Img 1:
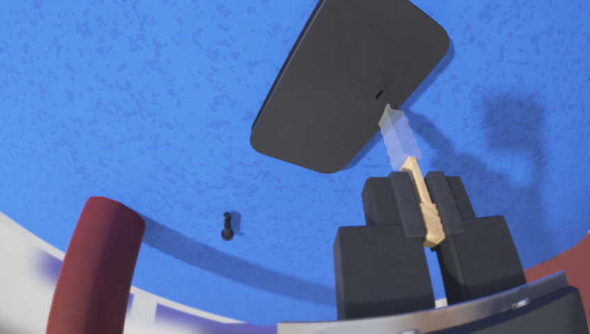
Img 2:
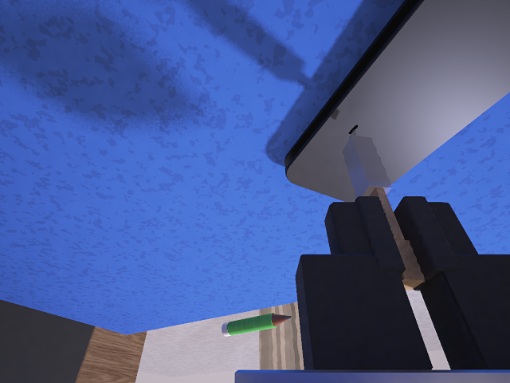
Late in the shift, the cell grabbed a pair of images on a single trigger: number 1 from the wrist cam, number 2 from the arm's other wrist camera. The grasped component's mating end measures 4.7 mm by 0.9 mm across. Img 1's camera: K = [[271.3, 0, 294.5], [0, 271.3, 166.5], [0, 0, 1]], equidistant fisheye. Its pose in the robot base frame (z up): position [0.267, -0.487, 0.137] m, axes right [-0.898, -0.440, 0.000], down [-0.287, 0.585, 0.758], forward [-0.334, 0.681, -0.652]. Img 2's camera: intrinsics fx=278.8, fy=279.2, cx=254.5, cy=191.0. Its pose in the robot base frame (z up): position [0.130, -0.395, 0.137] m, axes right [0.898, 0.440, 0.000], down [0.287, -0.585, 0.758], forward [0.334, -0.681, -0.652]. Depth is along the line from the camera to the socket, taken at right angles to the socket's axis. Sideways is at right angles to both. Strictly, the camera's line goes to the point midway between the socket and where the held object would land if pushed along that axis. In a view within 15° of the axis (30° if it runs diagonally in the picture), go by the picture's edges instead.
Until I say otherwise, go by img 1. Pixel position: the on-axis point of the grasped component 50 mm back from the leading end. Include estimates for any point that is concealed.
[419, 200]
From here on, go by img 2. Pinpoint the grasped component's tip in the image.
[352, 133]
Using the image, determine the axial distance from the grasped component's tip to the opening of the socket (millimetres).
6.0 mm
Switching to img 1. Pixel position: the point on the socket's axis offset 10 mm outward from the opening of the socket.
[384, 107]
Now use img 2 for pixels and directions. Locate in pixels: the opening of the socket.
[353, 129]
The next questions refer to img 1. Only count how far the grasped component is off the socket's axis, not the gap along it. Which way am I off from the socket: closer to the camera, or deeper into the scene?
Deeper into the scene.
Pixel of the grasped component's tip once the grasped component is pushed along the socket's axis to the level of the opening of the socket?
[383, 99]
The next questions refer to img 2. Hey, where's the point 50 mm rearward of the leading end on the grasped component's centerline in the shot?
[389, 235]
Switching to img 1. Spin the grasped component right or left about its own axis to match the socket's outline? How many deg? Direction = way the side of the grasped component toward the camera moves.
Unclear from this view: probably between 4.0° right and 34.0° right. A closer look or another angle would help.
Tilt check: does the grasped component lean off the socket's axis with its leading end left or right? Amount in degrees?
0.0°
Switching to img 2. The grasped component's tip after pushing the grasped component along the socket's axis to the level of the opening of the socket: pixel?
[349, 124]
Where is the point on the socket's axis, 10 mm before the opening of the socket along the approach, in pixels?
[358, 144]
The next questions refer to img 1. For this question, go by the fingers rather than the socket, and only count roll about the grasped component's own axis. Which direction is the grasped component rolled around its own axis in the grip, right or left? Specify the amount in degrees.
Can't tell exactly from this view: probably between 7.0° left and 23.0° right. I'd look again from closer, or from another side.
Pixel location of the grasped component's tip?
[386, 107]
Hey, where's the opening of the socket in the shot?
[379, 94]
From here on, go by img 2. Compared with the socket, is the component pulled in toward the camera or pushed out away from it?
Pulled in
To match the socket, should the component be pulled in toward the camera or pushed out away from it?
Pushed out
